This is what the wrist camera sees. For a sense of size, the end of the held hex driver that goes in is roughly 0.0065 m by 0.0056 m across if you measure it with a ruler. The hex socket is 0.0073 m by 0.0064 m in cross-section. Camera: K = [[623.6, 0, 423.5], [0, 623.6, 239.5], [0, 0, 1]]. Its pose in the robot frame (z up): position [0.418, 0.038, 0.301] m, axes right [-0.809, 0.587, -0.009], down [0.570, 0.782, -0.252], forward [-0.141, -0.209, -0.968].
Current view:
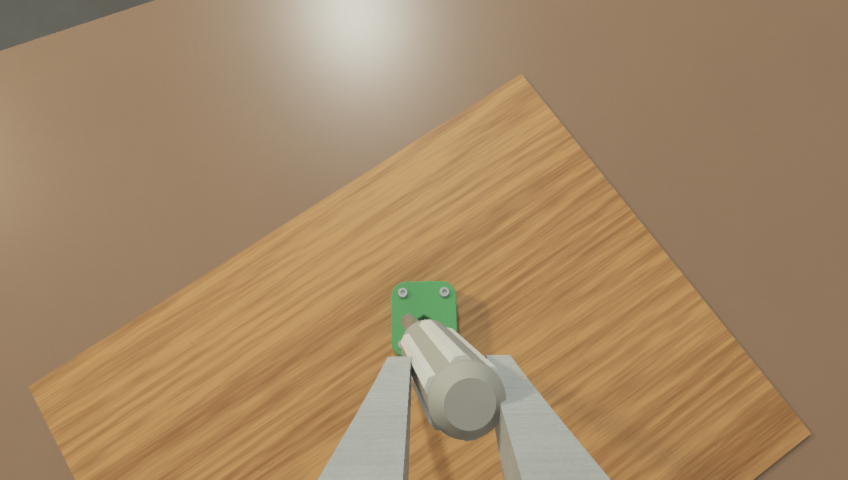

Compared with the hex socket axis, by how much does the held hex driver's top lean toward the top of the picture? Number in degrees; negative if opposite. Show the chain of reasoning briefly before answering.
Tip at [408, 320]
50 mm back along its center line: [423, 340]
If it were straight, that would be at [403, 302]
The difference has a component of 38.1 px toward the bottom of the picture
At about 2.91 px/mm, that's 38.1 / 2.91 = 13.1 mm
Its top leans asin(13.1 / 50) = 15° that way, so its tip points toward the top of the picture
=> -15
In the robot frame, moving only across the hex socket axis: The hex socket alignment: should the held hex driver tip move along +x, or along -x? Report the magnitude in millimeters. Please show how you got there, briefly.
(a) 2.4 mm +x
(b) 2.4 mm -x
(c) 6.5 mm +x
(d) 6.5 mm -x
Move right ≈ 6.5 mm, along [-0.81, 0.59, 0.00]
Move toward the bottom of the picture ≈ -2.1 mm, along [0.59, 0.81, 0.00]
x: 6.5 × -0.81 + -2.1 × 0.59 = -6.5 mm
=> d
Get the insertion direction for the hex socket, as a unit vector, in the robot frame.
[0.00, 0.00, -1.00]
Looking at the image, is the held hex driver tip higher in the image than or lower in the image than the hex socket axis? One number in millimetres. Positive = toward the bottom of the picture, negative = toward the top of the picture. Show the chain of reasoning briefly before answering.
Tip at [408, 320], hex socket at [424, 323]
Gap along the axis ≈ 26.1 mm
Pushed straight in, it lands at [410, 327]
Its miss has a component of 4.5 px toward the bottom of the picture
Scale that way ≈ 2.17 px/mm
Offset = 4.5 / 2.17 = 2.1 mm
=> 2.1
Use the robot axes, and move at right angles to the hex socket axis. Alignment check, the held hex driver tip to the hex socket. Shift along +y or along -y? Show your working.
Move right ≈ 6.5 mm, along [-0.81, 0.59, 0.00]
Move toward the bottom of the picture ≈ -2.1 mm, along [0.59, 0.81, 0.00]
y: 6.5 × 0.59 + -2.1 × 0.81 = 2.1 mm
=> +y
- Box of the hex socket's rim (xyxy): [417, 315, 431, 330]
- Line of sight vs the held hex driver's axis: 10°
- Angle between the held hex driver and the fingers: 16°
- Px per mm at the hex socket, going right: 2.2
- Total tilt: 17°
